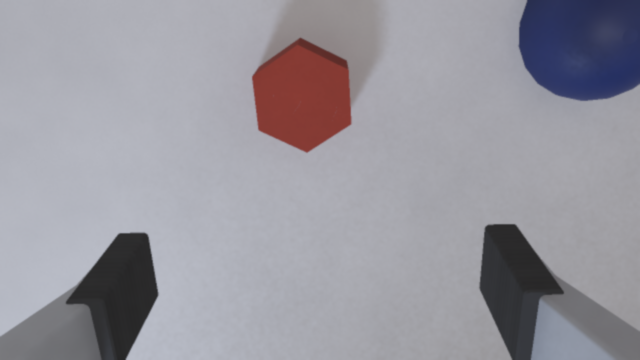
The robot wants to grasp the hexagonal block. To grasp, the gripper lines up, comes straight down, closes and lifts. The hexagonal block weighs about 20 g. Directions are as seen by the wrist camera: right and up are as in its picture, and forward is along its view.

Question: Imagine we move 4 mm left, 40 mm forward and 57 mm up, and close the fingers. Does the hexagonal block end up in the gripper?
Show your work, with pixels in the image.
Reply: Open fingertips: (176, 101) and (440, 93)
Their height above the table: 14 mm
Way in: clear.
The fingers overlap it by 6 mm from their tips.
Width at the pads: 35 mm
Once gripped, the pads press on it head-on.
Weight: about 20 g
Center of mass: (303, 94), 0 mm horizontally from the middle of where it's gripped
The pads can hold that.
Answer: Yes

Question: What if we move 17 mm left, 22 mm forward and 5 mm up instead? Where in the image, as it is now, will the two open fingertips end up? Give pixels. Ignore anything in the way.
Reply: (125, 242) and (414, 235)

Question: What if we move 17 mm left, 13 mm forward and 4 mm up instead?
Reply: (115, 245) and (418, 238)

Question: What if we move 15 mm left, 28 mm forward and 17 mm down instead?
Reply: (136, 298) and (415, 292)

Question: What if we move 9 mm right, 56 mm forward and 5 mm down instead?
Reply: (216, 254) and (461, 249)
